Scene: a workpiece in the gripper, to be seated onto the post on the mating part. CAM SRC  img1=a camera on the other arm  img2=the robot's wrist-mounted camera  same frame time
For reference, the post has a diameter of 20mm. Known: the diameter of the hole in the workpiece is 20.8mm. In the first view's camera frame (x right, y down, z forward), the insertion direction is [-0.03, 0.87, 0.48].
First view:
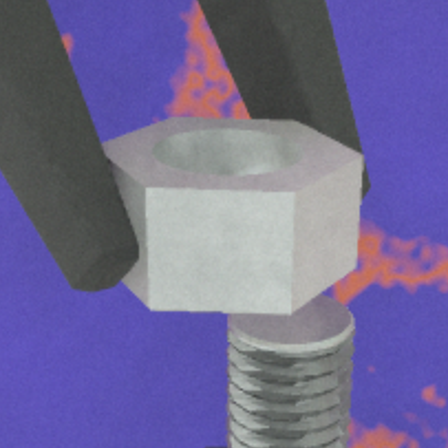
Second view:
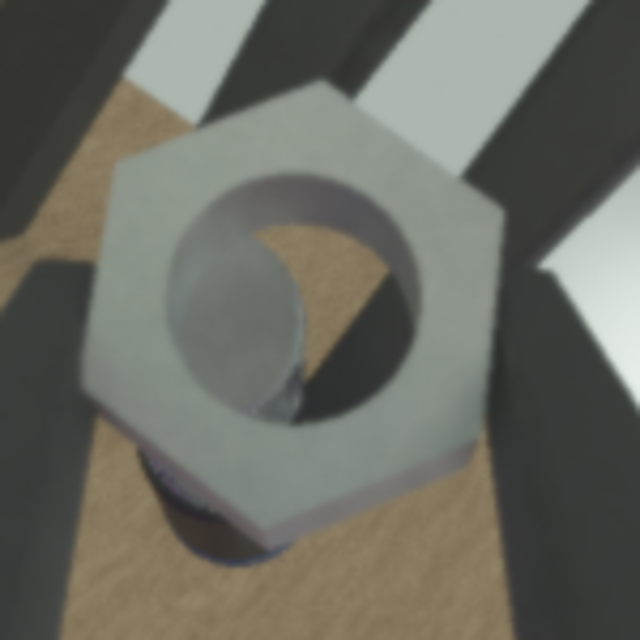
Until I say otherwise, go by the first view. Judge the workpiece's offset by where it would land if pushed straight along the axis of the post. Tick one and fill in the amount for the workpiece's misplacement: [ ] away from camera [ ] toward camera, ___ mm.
Toward camera, 2 mm

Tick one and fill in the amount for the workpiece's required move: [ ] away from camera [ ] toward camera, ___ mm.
Away from camera, 2 mm

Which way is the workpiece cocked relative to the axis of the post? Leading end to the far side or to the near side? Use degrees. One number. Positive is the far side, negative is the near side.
-1

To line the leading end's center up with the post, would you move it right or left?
right

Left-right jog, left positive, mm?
-9 mm

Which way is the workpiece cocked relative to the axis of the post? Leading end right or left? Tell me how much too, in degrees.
0°

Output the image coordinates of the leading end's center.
x=228, y=265

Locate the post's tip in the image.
x=291, y=315

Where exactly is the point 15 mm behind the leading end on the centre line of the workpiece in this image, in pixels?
x=228, y=164

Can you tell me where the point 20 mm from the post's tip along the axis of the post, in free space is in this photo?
x=294, y=189

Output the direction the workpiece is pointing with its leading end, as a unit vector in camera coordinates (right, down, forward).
[-0.03, 0.88, 0.47]

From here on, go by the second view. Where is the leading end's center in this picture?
x=296, y=339

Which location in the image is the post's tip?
x=200, y=321

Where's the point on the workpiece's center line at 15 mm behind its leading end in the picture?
x=293, y=301

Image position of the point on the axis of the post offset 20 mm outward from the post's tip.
x=189, y=269

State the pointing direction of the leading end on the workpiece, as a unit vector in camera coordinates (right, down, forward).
[0.04, 0.33, 0.94]

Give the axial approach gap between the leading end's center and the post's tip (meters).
0.009 m

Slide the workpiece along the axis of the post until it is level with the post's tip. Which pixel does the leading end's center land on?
x=297, y=359

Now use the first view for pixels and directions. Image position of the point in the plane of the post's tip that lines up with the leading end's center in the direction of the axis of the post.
x=228, y=321

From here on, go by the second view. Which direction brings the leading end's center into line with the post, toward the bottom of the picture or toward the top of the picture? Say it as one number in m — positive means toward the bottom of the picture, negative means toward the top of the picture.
-0.004

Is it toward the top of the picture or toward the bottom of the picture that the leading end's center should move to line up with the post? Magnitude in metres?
up, 0.004 m

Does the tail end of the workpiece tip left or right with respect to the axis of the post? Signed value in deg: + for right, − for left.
-1

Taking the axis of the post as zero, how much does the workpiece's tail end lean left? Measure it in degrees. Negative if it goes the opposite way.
+1
